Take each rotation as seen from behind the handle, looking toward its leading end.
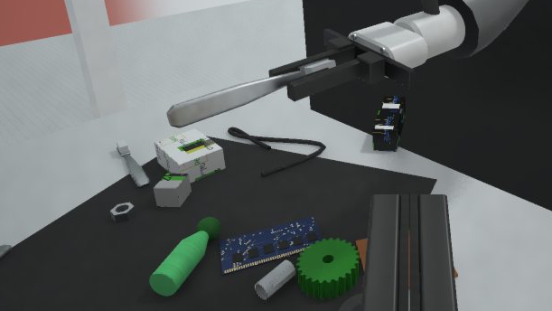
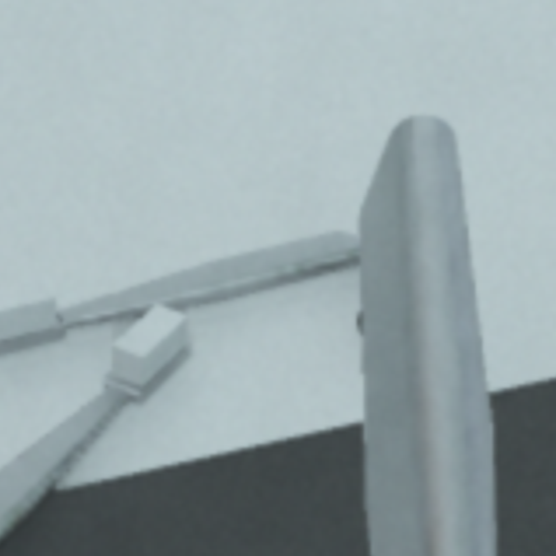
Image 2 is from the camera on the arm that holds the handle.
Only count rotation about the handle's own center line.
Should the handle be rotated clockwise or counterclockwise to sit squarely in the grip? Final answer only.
counterclockwise
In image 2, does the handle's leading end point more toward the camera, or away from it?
away
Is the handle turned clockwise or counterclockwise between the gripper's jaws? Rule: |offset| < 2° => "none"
clockwise
